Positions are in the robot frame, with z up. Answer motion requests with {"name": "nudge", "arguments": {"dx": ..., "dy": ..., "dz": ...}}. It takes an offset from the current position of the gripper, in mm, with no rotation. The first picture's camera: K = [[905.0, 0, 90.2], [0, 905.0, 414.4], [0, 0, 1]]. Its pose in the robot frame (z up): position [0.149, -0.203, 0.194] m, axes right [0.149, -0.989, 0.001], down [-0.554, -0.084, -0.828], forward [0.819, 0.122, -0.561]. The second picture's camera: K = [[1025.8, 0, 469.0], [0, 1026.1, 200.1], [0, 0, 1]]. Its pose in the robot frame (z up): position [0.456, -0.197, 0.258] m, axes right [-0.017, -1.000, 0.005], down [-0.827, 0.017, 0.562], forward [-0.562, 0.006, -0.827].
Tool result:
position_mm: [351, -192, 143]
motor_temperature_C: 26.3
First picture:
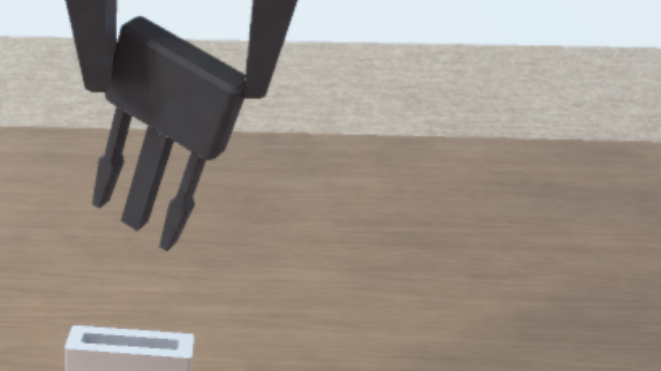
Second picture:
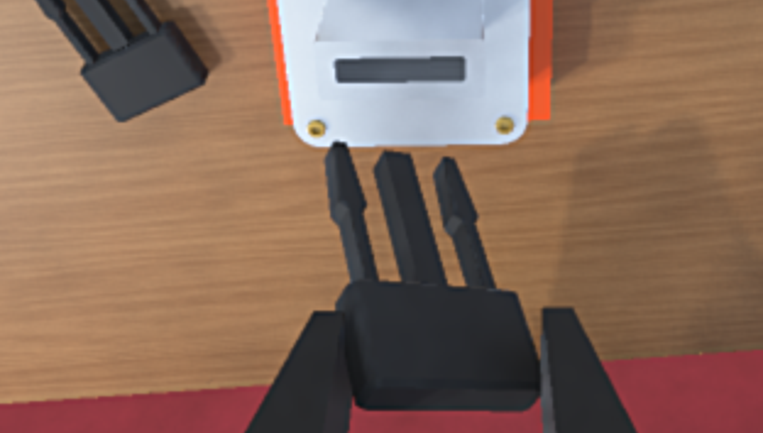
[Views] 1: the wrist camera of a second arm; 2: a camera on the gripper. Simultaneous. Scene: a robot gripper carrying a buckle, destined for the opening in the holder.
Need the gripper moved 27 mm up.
{"name": "nudge", "arguments": {"dx": 0, "dy": 0, "dz": 27}}
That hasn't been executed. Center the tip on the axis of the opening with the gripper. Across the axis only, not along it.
{"name": "nudge", "arguments": {"dx": 0, "dy": 0, "dz": 0}}
